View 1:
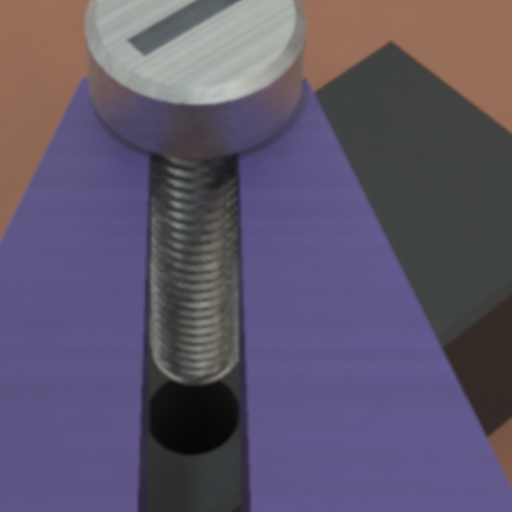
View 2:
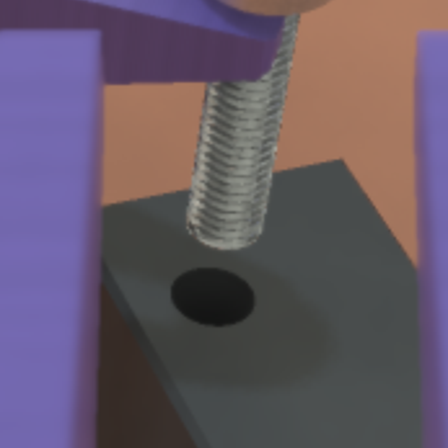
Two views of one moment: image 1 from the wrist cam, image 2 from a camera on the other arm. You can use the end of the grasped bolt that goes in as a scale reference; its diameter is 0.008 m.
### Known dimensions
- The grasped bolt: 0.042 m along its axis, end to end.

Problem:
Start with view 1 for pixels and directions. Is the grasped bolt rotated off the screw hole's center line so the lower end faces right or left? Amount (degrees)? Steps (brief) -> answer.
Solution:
Lower end at (195,349)
30 mm back along its center line: (195,126)
If it were straight, that would be at (165,128)
The difference has a component of 29.7 px right
At about 13.54 px/mm, that's 29.7 / 13.54 = 2.2 mm
Its upper end leans asin(2.2 / 30) = 4° that way, so its lower end points left
Final answer: 4° left
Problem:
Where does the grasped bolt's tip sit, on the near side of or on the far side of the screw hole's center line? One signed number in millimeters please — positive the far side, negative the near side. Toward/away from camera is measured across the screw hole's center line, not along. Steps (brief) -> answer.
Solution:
View 1: lower end at (195,349), screw hole at (193,413)
View 2: lower end at (224,224), screw hole at (212,296)
Let g be the gap along the axis, d the offset away from view 1's camera, and s the offset to the right in view 1
s ≈ 1.0 mm
In view 1 it looks 5.6 mm out along the axis: 0.51 g + 0.86 d - 0.01 s = 5.6
In view 2 it looks 7.4 mm out along the axis: 0.73 g - 0.02 d - 0.68 s = 7.4
Solving: g = 11.1 mm, d = 0.0 mm
Final answer: 0.0
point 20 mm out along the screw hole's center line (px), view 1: (175,292)
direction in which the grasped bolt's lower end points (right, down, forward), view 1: [0.00, 0.62, 0.78]
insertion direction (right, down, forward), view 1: [0.07, 0.62, 0.78]
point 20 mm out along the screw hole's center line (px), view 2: (238,151)
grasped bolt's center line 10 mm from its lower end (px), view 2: (235,154)
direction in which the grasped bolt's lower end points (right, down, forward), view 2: [-0.12, 0.68, 0.72]
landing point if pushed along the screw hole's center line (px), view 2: (210,303)
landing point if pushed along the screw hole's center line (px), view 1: (203,413)
